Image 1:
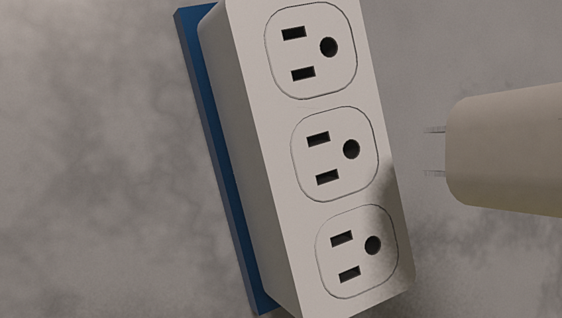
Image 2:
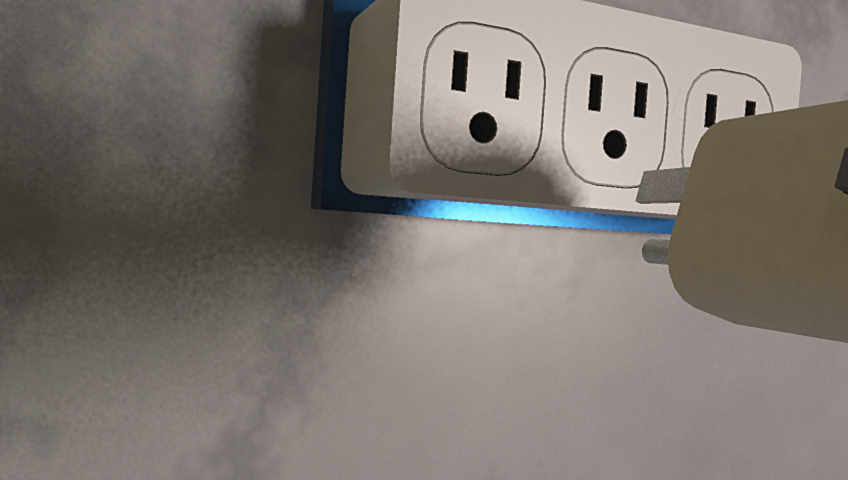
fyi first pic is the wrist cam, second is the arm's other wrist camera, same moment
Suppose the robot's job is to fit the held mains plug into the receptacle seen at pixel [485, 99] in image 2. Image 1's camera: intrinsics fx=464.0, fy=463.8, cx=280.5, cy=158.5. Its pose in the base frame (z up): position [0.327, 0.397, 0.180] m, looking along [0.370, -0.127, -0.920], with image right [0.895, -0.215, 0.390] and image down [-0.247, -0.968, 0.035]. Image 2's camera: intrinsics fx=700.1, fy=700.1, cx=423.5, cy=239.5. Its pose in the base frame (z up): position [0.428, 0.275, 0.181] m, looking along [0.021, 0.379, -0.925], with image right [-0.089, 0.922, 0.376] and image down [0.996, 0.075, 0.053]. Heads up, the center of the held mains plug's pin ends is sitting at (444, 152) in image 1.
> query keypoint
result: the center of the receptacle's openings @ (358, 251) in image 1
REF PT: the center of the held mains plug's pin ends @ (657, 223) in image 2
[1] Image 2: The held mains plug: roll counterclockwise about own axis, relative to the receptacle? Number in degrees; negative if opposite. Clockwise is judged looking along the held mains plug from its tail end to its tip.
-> -15.8
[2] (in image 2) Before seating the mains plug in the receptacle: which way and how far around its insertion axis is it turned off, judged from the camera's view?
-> clockwise 15.8°
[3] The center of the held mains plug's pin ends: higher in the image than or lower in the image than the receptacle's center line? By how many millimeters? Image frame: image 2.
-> Lower, 28 mm
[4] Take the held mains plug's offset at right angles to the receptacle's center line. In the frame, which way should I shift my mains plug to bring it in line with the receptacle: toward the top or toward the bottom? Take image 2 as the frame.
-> top
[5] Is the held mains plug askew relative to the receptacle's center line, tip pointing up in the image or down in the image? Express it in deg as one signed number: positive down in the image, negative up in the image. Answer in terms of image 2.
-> 1.2
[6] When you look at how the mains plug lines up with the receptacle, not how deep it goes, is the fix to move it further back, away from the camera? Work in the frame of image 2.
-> No
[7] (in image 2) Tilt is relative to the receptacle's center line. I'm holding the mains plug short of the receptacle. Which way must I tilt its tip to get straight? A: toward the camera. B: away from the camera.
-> B
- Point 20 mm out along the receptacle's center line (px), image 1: (395, 265)
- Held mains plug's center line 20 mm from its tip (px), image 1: (496, 151)
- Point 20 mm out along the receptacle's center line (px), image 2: (534, 85)
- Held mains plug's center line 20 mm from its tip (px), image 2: (740, 223)
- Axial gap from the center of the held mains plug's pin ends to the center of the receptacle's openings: 23 mm
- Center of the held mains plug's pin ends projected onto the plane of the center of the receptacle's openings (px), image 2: (589, 220)
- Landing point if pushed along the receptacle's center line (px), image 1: (397, 150)
